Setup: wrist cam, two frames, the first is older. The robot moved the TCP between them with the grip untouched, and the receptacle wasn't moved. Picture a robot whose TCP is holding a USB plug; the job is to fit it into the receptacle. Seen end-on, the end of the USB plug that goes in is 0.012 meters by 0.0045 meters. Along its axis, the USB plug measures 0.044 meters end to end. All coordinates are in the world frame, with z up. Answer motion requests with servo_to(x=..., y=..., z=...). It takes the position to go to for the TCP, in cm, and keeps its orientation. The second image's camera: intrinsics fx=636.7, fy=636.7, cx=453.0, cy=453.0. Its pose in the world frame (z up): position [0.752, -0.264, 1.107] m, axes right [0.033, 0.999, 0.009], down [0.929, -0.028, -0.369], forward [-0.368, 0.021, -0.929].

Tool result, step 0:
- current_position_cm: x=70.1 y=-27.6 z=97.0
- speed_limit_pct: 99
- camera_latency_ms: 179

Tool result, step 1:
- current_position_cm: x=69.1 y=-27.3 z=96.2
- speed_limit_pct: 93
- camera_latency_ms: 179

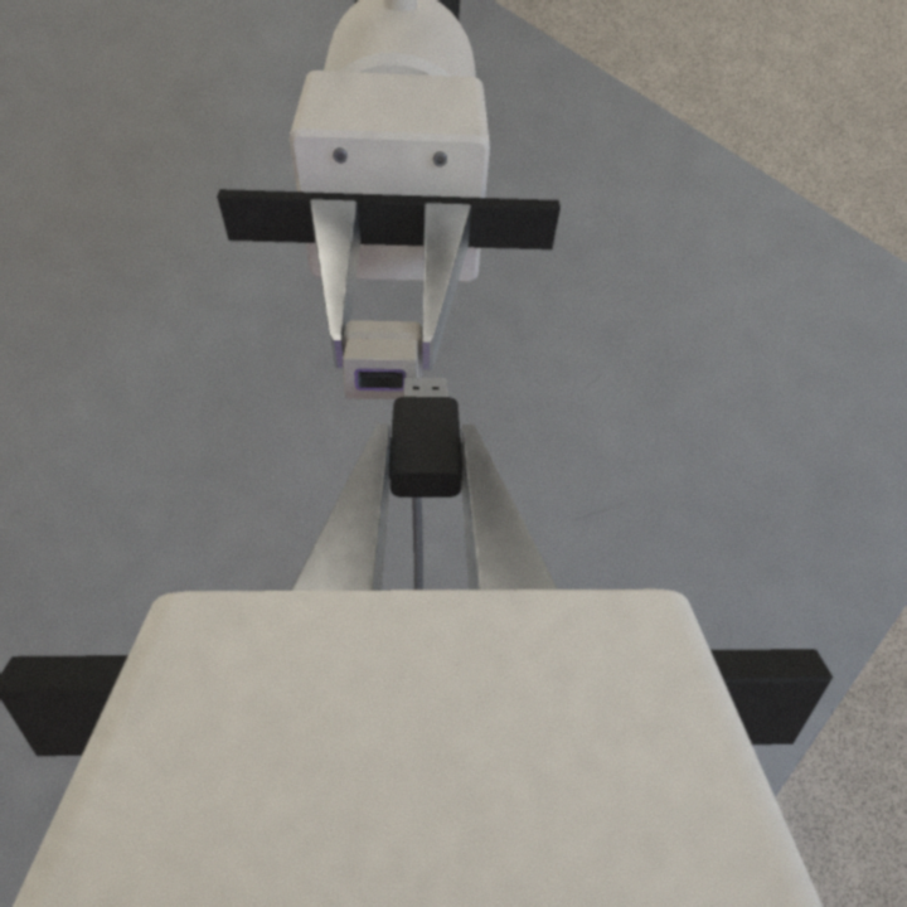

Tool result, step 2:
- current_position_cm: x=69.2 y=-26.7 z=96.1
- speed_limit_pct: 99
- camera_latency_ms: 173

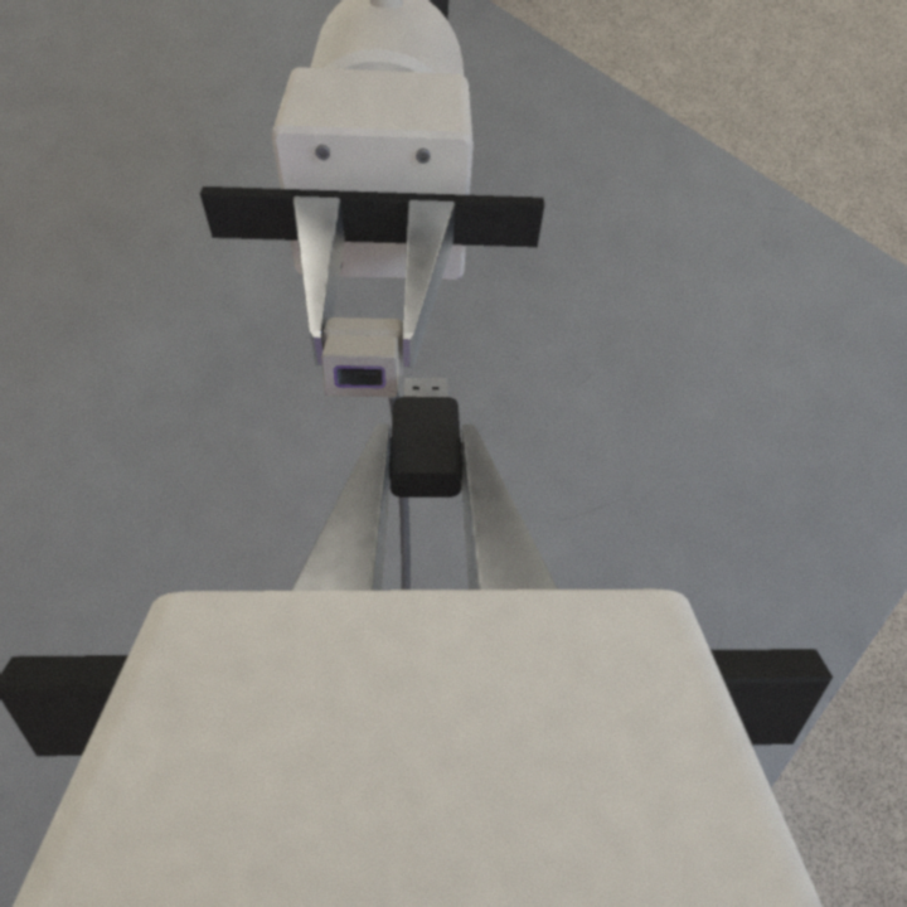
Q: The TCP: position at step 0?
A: x=70.1 y=-27.6 z=97.0
